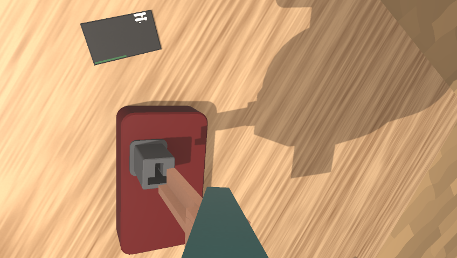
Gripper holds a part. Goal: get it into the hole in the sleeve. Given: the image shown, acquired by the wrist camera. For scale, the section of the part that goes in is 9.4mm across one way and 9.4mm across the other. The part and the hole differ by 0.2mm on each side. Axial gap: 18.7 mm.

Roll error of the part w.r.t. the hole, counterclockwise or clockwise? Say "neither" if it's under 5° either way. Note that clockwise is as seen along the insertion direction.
neither

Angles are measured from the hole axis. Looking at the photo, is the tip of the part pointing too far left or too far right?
It's pointing too far left.
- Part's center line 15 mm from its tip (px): (184, 196)
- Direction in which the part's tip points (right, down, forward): [-0.46, -0.25, 0.85]
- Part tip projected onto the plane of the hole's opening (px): (158, 162)

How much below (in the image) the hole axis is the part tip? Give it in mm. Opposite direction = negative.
-5.0

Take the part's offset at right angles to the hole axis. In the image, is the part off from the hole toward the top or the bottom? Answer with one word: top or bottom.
top
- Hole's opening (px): (159, 173)
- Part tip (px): (170, 179)
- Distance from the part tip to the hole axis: 5.0 mm
